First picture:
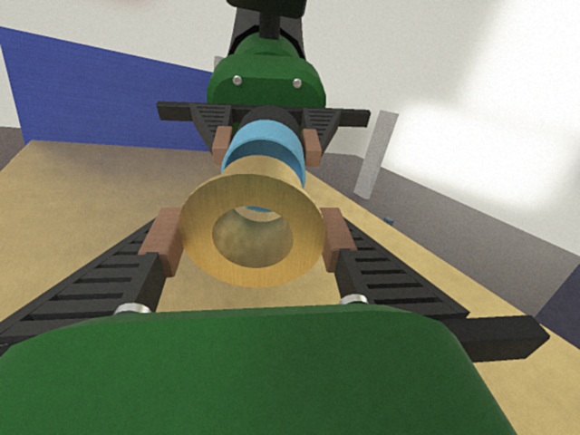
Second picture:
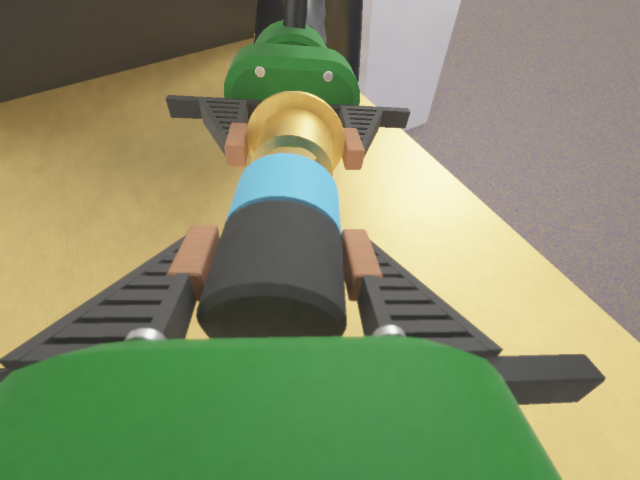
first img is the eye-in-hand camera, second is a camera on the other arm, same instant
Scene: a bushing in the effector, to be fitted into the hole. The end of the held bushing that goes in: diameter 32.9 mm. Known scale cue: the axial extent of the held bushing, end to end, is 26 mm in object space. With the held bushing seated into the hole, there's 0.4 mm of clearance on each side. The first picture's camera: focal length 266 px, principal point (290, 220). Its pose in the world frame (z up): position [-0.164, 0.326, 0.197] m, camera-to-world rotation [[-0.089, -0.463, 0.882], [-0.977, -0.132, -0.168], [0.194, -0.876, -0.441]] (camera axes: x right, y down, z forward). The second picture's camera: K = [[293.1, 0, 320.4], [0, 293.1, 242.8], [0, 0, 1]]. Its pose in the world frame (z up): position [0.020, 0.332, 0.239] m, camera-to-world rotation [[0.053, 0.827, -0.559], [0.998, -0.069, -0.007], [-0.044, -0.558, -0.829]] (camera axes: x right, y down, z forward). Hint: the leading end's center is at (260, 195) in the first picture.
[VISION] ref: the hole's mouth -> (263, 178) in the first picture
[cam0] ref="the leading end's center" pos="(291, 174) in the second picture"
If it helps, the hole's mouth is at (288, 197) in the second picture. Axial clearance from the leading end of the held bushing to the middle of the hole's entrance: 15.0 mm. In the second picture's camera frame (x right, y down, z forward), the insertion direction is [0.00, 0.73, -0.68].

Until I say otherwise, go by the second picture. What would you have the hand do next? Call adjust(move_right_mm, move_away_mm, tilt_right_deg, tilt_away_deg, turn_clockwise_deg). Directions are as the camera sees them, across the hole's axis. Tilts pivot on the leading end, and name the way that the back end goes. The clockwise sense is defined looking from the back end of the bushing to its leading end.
adjust(-0.2, 0.1, 0, 0, 0)
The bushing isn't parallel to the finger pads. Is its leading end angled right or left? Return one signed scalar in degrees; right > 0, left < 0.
-5
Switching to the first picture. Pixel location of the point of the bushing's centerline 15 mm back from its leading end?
(256, 218)
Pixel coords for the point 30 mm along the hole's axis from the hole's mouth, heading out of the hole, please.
(257, 219)
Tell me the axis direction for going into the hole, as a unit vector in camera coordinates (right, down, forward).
[-0.01, -0.59, 0.81]
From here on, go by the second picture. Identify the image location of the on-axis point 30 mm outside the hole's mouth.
(293, 154)
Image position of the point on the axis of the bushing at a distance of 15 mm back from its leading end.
(294, 154)
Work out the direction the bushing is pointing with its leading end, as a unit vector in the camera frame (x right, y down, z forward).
[-0.01, 0.73, -0.68]
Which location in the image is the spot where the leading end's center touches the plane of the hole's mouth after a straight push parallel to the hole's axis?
(289, 197)
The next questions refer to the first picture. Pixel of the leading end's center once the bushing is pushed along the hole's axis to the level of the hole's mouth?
(263, 177)
